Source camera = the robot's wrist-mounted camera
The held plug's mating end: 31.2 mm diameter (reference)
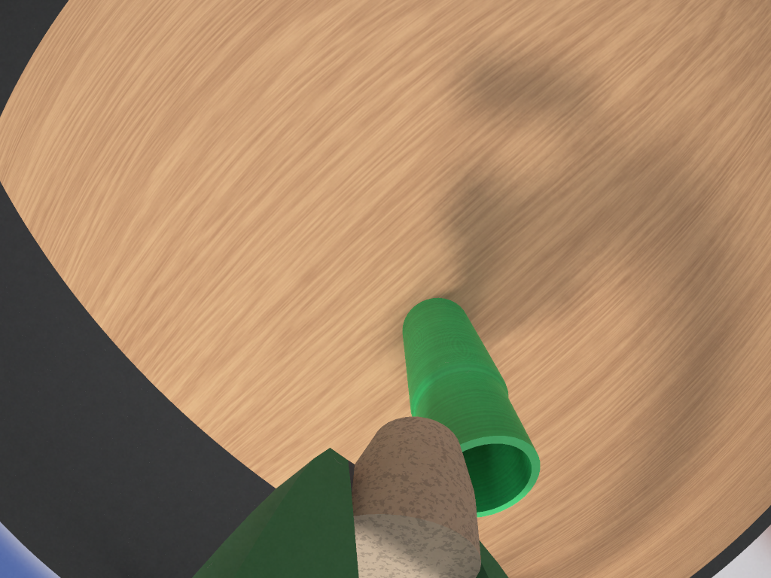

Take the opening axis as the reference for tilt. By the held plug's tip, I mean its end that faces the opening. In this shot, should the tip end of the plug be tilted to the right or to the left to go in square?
It should be tilted to the left.
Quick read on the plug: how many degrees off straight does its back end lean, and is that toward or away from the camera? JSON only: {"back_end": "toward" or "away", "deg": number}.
{"back_end": "toward", "deg": 3}
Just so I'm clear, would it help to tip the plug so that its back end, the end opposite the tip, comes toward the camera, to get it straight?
No
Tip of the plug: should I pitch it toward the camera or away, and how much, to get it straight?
Toward, 3°
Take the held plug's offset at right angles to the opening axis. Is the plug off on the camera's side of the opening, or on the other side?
the camera's side
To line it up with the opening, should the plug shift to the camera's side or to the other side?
the other side
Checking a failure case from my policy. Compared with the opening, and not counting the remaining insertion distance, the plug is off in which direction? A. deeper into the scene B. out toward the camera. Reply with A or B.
B
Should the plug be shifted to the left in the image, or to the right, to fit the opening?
It should be shifted to the right.
